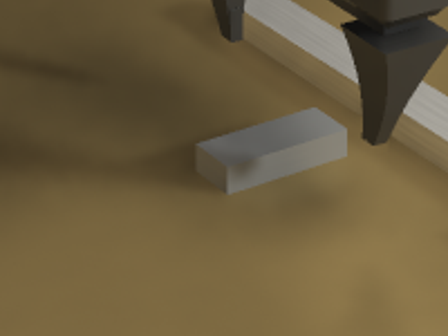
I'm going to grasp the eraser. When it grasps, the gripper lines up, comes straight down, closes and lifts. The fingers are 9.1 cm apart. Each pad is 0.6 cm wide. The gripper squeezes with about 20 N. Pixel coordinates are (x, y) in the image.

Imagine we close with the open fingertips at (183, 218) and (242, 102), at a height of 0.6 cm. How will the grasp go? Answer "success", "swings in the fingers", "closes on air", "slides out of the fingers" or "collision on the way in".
slides out of the fingers
